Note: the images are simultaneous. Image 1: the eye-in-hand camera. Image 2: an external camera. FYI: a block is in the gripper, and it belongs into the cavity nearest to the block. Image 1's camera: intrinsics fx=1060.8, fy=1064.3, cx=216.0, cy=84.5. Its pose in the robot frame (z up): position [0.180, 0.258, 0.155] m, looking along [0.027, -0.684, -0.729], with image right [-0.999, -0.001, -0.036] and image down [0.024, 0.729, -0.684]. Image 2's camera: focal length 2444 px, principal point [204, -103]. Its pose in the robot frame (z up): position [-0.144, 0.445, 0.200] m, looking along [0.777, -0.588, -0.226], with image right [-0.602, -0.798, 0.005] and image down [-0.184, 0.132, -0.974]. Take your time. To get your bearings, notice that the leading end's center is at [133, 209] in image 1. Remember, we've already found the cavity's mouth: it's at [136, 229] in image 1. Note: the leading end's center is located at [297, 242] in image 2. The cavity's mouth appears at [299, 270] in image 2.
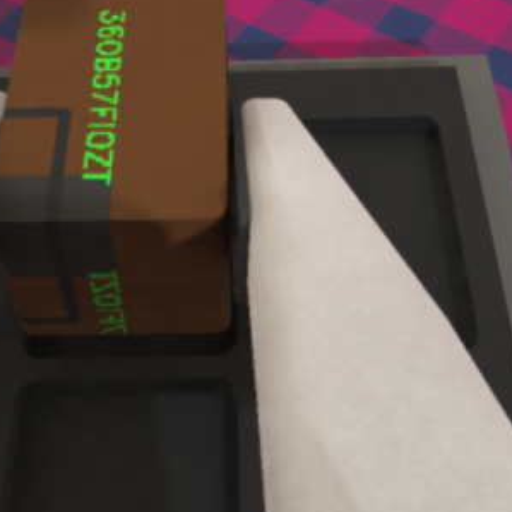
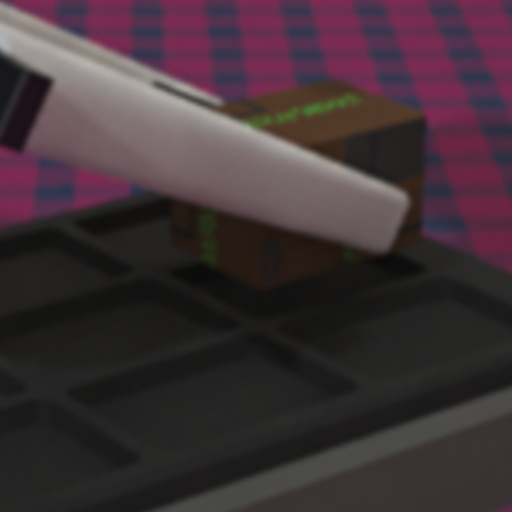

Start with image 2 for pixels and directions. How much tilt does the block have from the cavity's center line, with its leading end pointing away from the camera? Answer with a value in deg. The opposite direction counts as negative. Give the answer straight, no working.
0
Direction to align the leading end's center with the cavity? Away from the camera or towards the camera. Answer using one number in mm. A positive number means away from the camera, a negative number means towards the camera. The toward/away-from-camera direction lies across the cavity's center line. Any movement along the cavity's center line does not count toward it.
0.5
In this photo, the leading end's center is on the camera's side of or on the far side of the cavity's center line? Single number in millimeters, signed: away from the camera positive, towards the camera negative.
-0.5
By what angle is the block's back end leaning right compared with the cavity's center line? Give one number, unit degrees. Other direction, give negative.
0
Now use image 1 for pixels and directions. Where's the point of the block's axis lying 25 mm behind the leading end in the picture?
[116, 93]
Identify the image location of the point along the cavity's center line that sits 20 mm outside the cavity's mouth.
[123, 143]
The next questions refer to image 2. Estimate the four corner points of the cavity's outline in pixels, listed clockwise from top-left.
[163, 271], [333, 224], [434, 269], [260, 321]
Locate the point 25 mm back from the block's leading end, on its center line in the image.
[299, 118]
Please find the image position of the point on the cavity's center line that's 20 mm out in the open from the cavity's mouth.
[300, 172]
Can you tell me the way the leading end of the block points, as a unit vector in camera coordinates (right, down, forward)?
[-0.01, 0.97, 0.23]
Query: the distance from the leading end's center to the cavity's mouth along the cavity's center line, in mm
6.0 mm
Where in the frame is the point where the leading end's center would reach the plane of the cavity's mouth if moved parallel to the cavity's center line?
[296, 271]
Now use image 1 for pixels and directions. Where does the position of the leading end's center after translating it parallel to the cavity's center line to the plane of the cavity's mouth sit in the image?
[137, 232]
